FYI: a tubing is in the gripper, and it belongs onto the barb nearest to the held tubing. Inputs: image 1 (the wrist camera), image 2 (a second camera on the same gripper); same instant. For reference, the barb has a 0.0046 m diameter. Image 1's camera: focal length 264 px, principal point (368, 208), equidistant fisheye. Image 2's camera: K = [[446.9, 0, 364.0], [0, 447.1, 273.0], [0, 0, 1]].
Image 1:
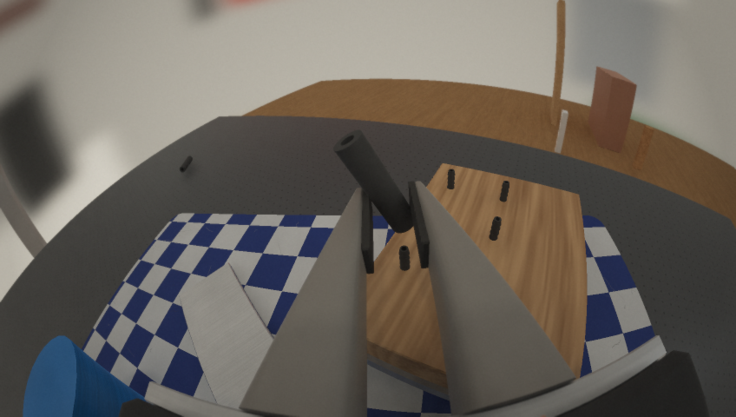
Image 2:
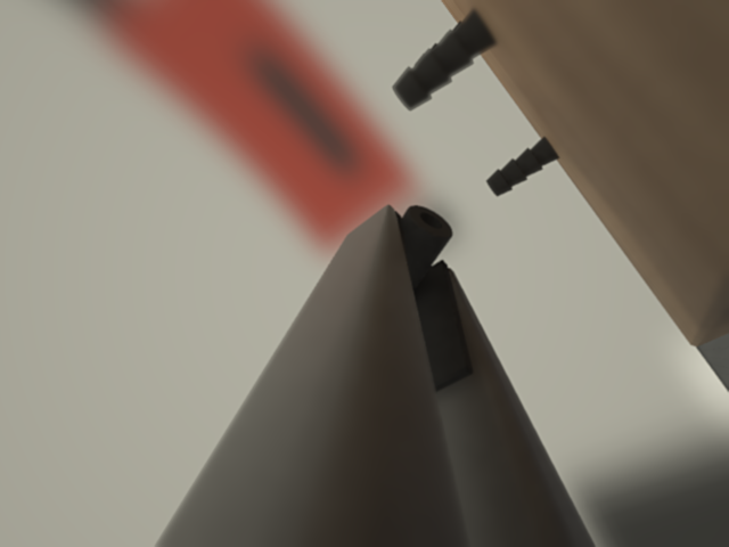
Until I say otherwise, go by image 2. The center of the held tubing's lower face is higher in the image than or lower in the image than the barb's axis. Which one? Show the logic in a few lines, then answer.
Leading end at (431, 220), barb at (491, 188)
Gap along the axis ≈ 12.8 mm
Pushed straight on, it lands at (487, 181)
Its miss has a component of 8.4 px up in the image
Scale that way ≈ 5.43 px/mm
Offset = 8.4 / 5.43 = 1.5 mm
Final answer: Higher
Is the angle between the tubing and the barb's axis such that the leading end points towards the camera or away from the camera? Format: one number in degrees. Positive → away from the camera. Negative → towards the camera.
-11
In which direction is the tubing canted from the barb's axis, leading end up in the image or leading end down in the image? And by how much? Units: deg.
Up, 20°
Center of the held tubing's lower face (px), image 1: (404, 222)
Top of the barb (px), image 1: (403, 248)
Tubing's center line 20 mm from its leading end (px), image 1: (379, 185)
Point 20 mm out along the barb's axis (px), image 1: (401, 211)
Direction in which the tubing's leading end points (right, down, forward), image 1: [0.51, 0.66, 0.55]
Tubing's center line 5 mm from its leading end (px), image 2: (418, 239)
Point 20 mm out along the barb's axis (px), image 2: (405, 247)
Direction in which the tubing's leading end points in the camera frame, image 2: [0.44, -0.72, -0.54]
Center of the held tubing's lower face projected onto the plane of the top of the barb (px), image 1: (405, 245)
